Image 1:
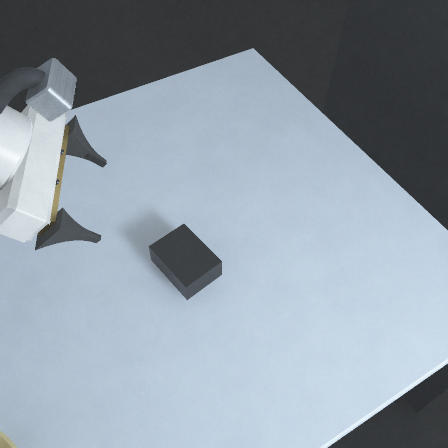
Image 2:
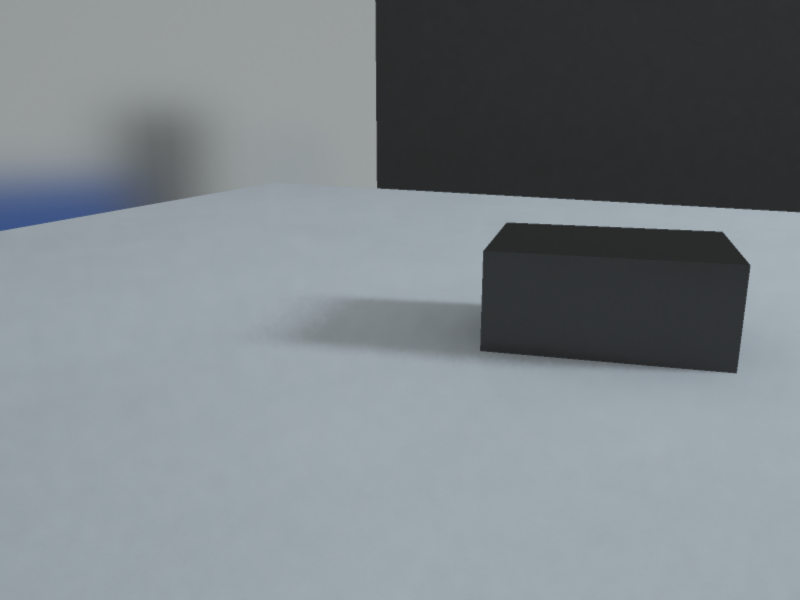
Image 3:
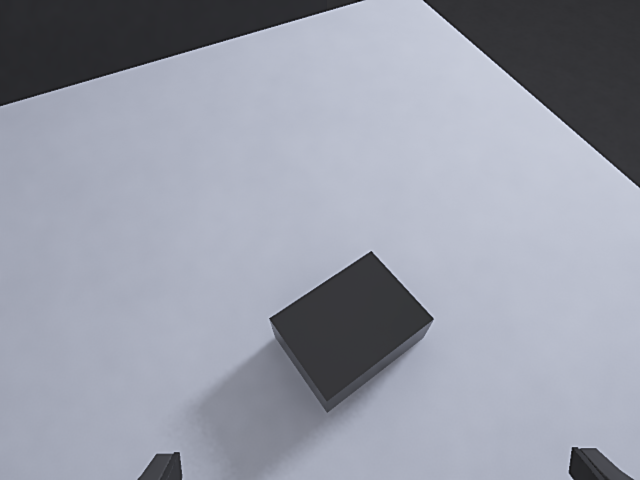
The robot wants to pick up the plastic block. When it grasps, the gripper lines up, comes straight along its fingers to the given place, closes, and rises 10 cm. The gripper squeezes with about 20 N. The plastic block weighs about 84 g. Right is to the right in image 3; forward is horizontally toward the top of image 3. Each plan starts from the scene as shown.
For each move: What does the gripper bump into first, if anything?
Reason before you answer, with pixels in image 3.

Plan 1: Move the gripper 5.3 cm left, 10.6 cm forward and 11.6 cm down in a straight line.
Path of the gripper's tip: (374, 461) to (253, 274)
Height above the table: 12.5 cm to 0.9 cm
After 13.6 cm, a finger hits the plastic block at (343, 292).
Answer: The plastic block

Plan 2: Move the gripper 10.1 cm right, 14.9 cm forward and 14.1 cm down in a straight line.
Path of the gripper's tip: (374, 461) to (487, 233)
Height above the table: 12.5 cm to -1.6 cm
After 15.4 cm, a finger hits the plastic block at (389, 270).
Answer: The plastic block

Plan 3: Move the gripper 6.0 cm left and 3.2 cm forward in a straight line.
Path of the gripper's tip: (374, 461) to (134, 321)
Height above the table: 12.5 cm to 12.5 cm
Nothing is in the way.
Answer: Nothing

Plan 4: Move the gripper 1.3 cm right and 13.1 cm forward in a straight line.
Path of the gripper's tip: (374, 461) to (385, 75)
Height above the table: 12.5 cm to 12.5 cm
Nothing is in the way.
Answer: Nothing
